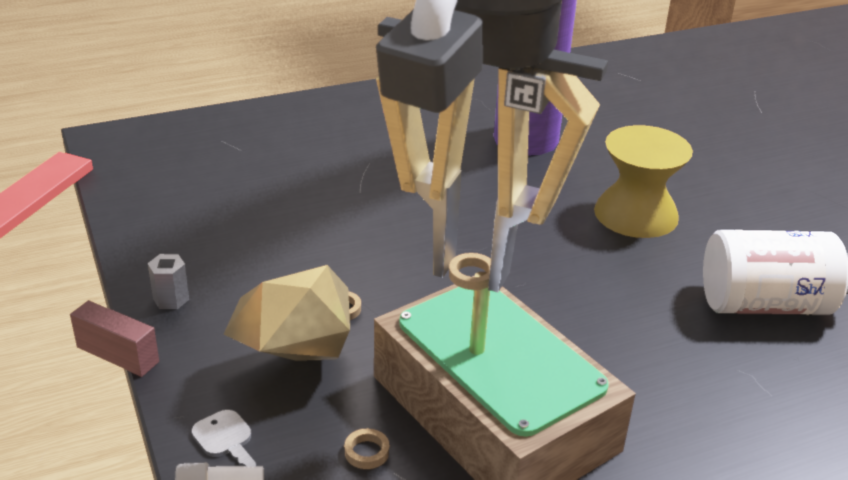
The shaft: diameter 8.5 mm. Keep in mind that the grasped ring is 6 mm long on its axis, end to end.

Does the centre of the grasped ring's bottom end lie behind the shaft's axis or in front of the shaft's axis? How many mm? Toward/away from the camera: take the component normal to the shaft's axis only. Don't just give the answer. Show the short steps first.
Bottom at [472, 276], shaft at [483, 276]
Gap along the axis ≈ 0.2 mm
Pushed straight on, it lands at [472, 276]
Its miss has a component of 1.1 px toward the viewer
Scale that way ≈ 1.18 px/mm
Offset = 1.1 / 1.18 = 0.9 mm
Final answer: 0.9 mm in front

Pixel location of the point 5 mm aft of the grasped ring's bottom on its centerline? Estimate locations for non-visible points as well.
[472, 268]

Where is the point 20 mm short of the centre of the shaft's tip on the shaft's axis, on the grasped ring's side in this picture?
[485, 244]

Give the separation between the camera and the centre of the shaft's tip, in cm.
52.3 cm

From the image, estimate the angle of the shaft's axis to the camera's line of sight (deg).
53

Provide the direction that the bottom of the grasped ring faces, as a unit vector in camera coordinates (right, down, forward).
[-0.04, 0.81, 0.58]

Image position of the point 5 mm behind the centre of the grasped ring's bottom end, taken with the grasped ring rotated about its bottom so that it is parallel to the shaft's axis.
[472, 268]
